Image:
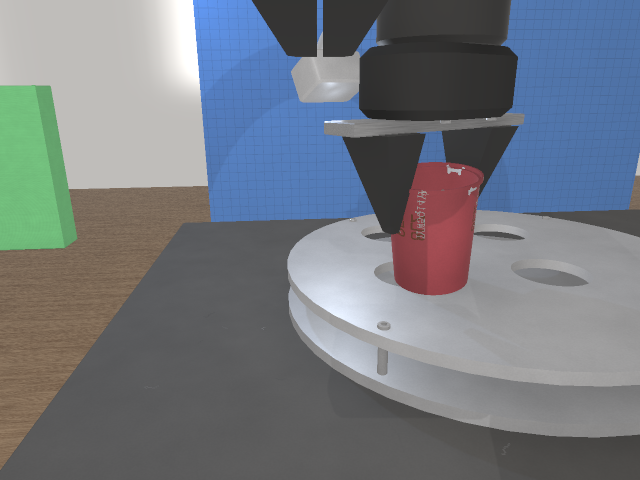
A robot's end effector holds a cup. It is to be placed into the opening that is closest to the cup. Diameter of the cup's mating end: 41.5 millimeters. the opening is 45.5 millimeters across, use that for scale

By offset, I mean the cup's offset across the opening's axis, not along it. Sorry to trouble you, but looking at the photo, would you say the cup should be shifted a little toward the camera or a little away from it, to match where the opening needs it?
away
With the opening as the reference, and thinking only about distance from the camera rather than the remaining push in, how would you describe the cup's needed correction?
Further from the camera
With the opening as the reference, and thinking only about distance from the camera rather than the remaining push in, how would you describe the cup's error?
Closer to the camera than the target
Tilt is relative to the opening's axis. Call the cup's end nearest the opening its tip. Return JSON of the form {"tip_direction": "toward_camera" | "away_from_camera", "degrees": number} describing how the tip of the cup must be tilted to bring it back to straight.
{"tip_direction": "toward_camera", "degrees": 7.2}
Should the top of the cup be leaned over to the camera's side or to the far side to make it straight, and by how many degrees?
To the far side, 7.2 degrees.
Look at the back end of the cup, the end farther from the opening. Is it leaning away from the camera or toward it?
Toward it
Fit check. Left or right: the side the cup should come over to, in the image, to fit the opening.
Left
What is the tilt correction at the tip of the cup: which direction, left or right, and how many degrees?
Left, 2.5°
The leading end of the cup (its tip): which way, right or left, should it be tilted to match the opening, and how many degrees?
Left, 2.5°
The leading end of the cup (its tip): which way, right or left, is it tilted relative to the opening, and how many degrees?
Right, 2.5°
